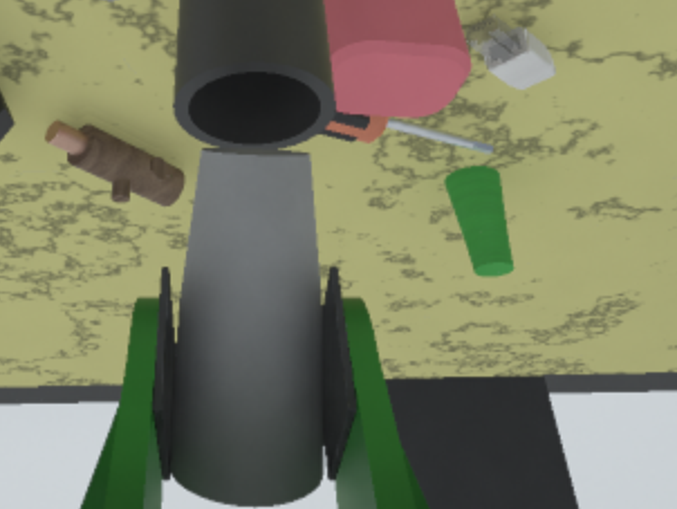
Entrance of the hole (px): [254, 110]
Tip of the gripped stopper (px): [255, 151]
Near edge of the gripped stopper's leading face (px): [253, 155]
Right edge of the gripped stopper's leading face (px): [310, 153]
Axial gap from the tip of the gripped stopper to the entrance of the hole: 7 mm
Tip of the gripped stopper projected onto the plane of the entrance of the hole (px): [254, 103]

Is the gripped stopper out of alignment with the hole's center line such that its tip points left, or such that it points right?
Right

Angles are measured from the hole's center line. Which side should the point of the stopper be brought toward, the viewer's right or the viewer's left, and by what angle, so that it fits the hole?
The viewer's left, 4°

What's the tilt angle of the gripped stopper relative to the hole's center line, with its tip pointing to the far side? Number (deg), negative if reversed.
-33

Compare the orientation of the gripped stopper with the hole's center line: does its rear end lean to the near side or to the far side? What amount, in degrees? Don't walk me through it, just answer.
33° to the far side

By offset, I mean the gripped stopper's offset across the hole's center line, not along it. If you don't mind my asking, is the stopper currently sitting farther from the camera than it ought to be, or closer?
closer

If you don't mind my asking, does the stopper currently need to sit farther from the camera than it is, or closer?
farther
